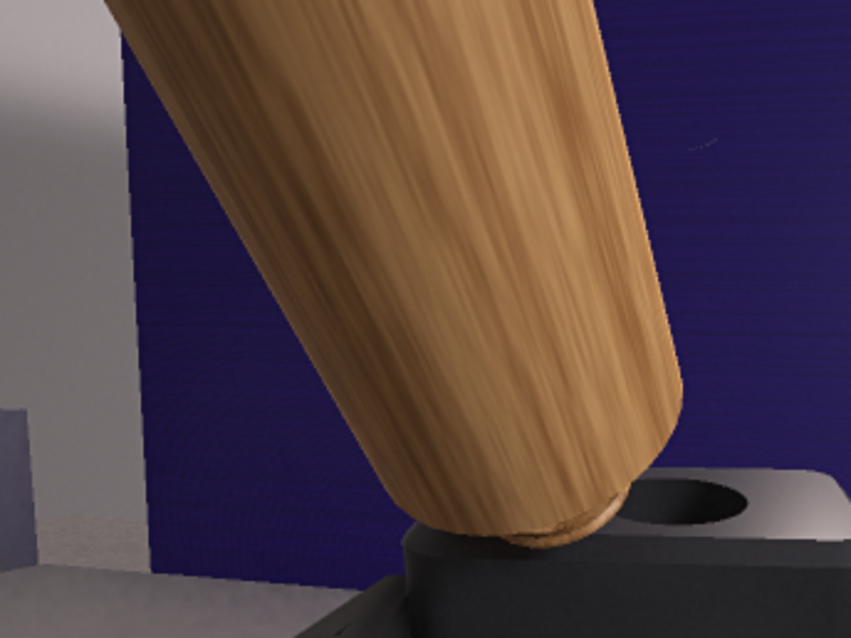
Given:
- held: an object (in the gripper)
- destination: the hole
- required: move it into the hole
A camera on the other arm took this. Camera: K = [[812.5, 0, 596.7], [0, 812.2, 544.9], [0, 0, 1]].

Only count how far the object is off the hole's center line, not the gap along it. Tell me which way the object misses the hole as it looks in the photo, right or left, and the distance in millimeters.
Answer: Left, 12.2 millimeters

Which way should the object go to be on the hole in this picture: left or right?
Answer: right

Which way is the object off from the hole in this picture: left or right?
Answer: left

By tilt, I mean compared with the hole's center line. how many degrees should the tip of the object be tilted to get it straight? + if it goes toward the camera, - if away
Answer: +30°

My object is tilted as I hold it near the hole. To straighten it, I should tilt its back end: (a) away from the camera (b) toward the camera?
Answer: a

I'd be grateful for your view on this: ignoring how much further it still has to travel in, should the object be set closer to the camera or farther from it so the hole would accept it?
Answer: farther

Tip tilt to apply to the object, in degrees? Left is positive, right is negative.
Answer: +12°
